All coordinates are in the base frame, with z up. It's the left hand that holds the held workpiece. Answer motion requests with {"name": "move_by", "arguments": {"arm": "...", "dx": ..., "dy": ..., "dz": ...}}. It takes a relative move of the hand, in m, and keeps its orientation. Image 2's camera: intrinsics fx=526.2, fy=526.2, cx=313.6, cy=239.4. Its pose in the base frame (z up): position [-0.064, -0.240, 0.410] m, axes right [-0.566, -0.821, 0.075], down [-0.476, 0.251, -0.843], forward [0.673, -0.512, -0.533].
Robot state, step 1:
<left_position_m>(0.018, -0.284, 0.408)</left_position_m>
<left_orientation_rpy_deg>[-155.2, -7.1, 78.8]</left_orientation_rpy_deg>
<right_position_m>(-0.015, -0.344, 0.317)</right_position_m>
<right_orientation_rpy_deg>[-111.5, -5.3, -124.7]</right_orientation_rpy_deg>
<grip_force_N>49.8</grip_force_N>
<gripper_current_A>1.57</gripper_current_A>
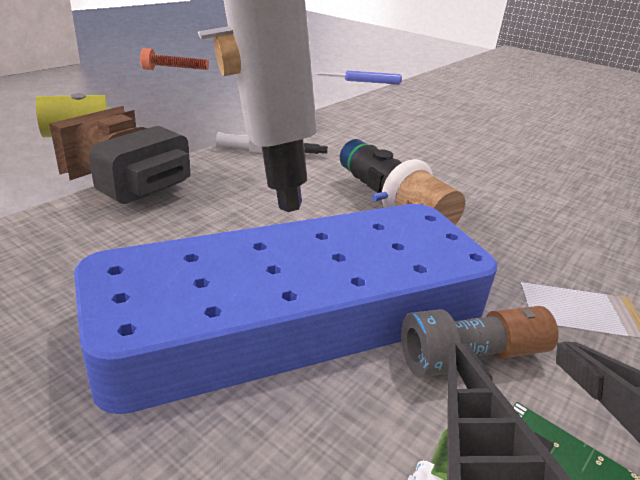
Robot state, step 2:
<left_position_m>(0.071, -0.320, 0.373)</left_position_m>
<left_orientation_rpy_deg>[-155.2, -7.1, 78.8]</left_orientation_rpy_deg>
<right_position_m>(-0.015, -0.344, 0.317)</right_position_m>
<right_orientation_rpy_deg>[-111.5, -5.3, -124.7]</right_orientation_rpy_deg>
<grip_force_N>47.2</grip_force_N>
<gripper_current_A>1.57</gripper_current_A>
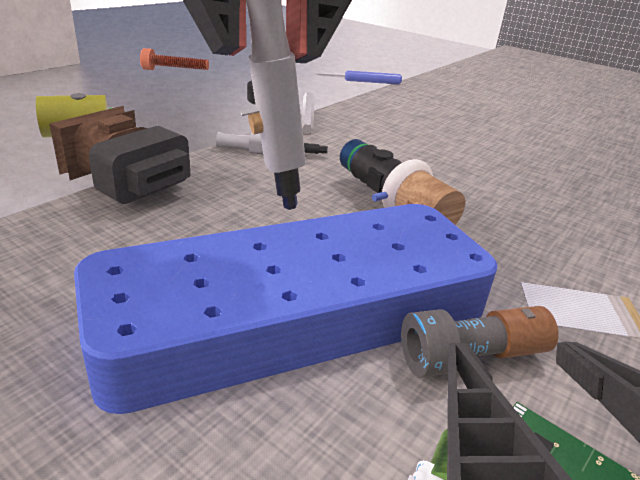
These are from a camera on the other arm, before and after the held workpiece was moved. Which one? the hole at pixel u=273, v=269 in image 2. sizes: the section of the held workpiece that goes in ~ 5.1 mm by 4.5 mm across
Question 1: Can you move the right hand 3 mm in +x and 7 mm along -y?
{"name": "move_by", "arguments": {"arm": "right", "dx": 0.003, "dy": -0.007, "dz": 0.000}}
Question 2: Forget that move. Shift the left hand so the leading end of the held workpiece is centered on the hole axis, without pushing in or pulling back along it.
{"name": "move_by", "arguments": {"arm": "left", "dx": 0.003, "dy": 0.004, "dz": 0.000}}
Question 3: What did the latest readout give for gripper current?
1.57 A
